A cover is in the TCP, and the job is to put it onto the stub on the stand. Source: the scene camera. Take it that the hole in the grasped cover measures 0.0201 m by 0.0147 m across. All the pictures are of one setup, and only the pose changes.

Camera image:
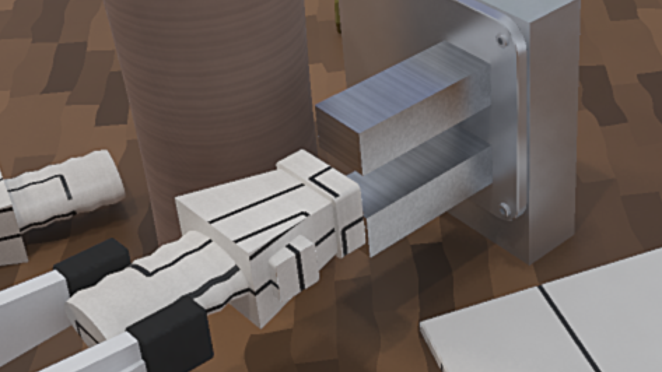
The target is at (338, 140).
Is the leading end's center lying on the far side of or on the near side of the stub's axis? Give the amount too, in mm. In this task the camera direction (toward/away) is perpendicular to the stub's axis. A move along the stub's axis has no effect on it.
2.4 mm to the near side
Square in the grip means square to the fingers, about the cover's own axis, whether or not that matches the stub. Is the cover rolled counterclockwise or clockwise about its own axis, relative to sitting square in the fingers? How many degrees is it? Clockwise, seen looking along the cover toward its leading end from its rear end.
4 degrees clockwise
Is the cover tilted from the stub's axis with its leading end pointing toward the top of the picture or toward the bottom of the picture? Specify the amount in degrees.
0 degrees
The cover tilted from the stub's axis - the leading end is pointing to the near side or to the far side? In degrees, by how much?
1 degree to the far side

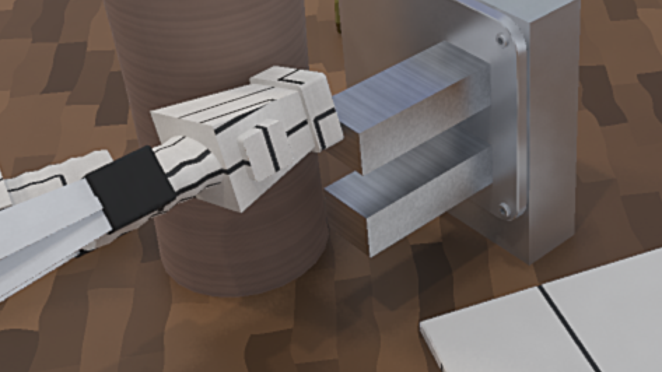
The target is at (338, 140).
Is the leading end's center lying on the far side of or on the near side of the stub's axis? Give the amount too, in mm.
1.1 mm to the far side
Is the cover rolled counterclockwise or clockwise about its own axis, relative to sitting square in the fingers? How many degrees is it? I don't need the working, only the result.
25 degrees clockwise
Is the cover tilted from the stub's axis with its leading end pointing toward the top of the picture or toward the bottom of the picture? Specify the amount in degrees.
1 degree up
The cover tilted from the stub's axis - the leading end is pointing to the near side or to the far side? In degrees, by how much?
2 degrees to the far side

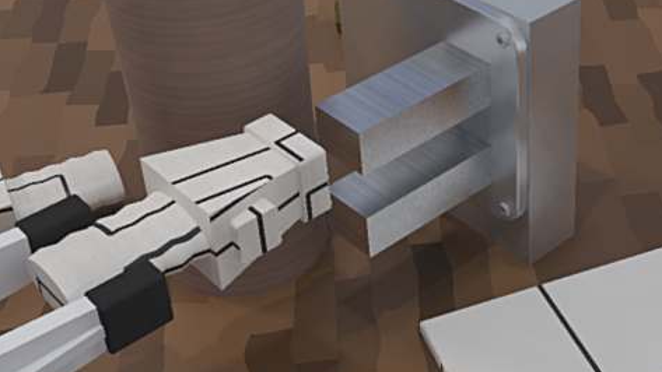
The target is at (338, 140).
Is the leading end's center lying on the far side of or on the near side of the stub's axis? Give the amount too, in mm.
0.0 mm
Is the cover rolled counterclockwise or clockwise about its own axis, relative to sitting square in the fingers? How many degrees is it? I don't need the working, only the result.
0 degrees
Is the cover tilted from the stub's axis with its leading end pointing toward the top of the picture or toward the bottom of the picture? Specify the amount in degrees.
0 degrees
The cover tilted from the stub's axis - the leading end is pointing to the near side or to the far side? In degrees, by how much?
0 degrees

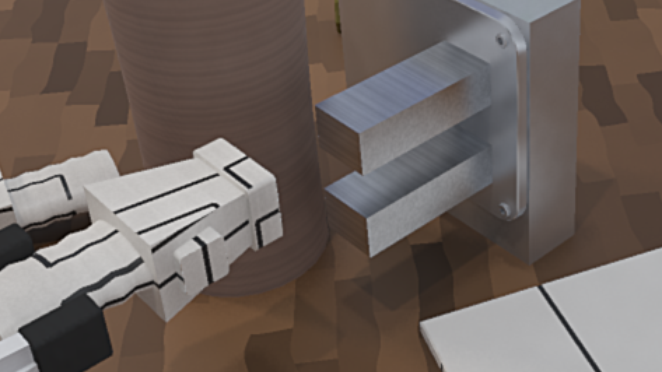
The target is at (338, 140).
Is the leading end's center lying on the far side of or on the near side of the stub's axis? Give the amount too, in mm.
0.0 mm
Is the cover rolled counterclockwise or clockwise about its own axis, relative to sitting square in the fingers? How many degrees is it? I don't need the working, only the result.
0 degrees
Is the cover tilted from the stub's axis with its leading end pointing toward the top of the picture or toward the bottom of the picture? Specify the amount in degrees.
0 degrees
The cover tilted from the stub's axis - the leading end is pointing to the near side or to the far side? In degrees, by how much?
0 degrees

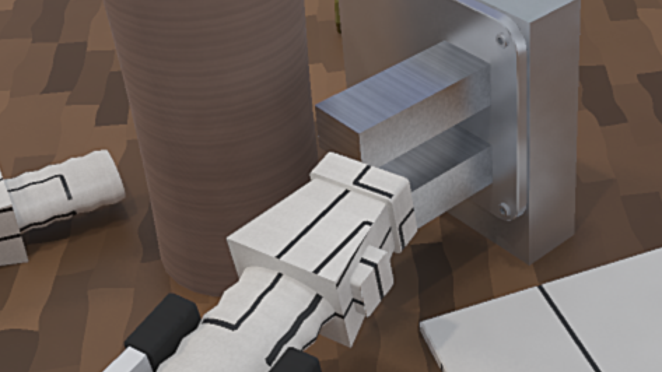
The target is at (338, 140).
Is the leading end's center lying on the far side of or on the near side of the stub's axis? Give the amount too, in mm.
16.1 mm to the near side
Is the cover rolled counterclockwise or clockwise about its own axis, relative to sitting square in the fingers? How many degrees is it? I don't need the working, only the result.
1 degree counterclockwise
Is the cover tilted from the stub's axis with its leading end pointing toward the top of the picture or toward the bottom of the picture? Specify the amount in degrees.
17 degrees up
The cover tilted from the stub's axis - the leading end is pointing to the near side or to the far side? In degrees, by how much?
7 degrees to the far side

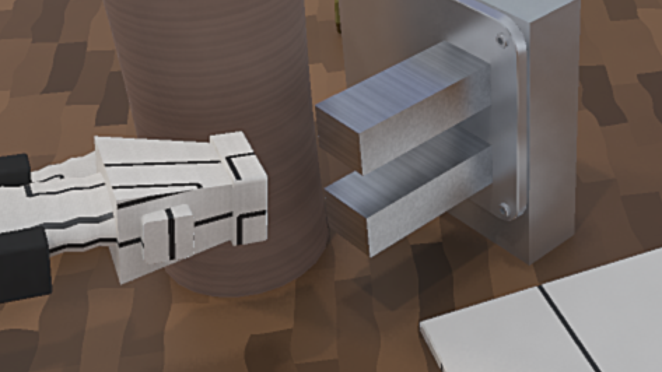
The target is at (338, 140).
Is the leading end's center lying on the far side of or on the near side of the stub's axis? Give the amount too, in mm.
0.0 mm
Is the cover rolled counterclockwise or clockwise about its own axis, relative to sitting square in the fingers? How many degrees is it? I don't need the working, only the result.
0 degrees
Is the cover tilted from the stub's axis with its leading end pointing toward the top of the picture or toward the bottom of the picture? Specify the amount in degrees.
18 degrees down
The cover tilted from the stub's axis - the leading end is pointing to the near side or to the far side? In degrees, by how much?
9 degrees to the near side

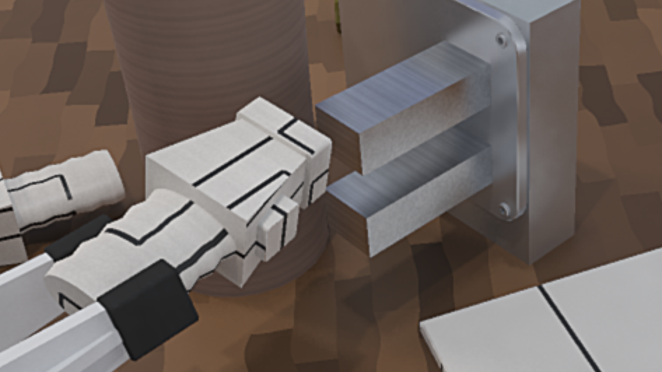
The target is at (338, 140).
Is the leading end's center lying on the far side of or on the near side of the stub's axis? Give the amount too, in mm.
3.5 mm to the near side
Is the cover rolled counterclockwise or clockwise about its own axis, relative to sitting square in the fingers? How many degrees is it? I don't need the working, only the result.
29 degrees clockwise
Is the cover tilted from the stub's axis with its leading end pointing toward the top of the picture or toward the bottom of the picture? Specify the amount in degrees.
9 degrees up
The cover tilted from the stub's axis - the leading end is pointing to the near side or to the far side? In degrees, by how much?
11 degrees to the far side
